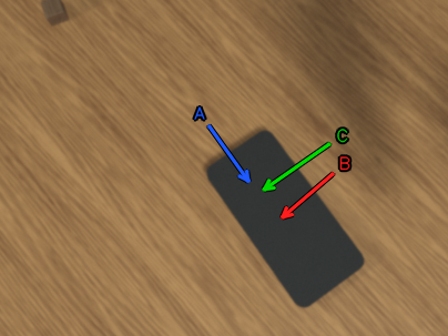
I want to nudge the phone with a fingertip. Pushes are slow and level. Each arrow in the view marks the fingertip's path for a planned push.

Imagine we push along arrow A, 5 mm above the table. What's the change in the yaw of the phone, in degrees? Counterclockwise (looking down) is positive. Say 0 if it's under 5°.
0
